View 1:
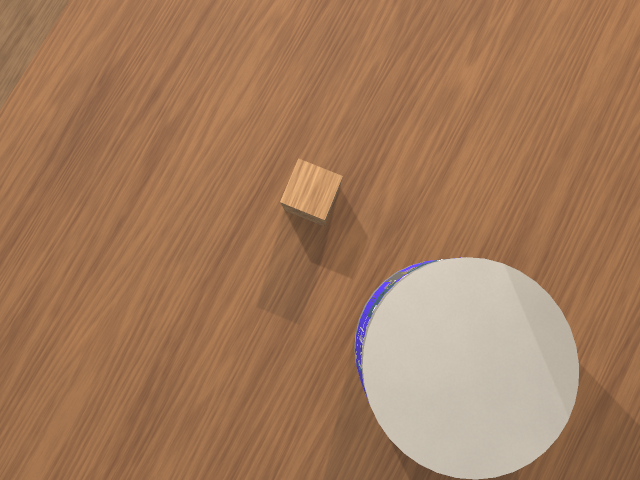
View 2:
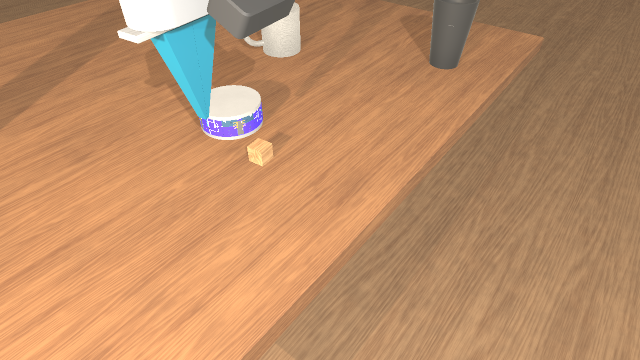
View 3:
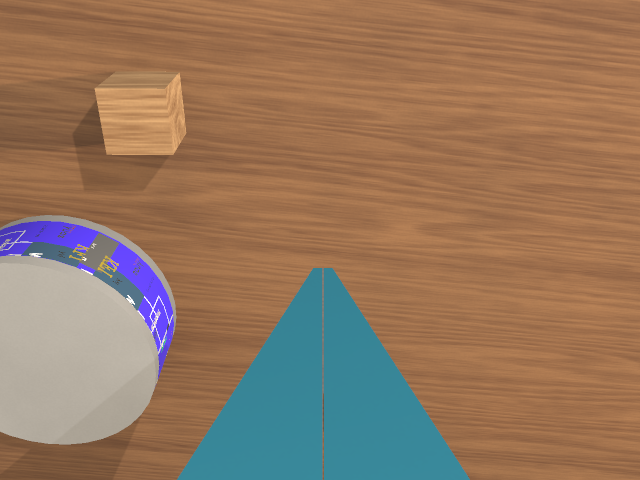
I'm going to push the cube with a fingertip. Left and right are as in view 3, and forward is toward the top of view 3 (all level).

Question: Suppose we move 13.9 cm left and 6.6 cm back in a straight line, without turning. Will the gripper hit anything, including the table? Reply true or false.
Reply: false
